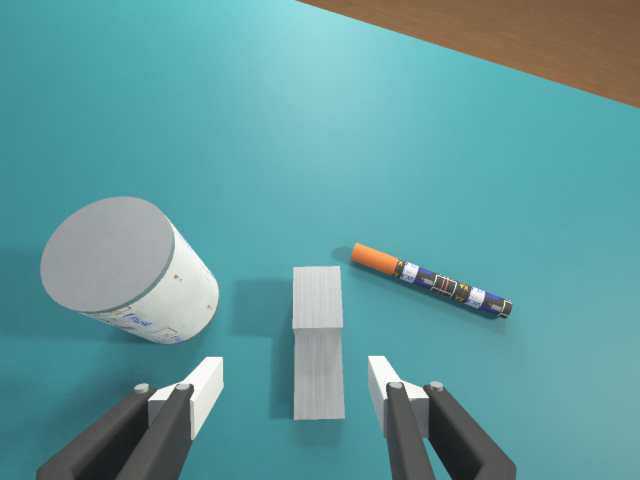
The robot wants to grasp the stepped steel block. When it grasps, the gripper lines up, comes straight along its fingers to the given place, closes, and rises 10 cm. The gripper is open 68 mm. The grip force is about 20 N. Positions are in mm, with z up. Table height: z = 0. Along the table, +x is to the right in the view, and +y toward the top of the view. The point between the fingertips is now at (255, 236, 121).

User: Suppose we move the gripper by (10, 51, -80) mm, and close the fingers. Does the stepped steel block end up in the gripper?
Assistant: Yes.
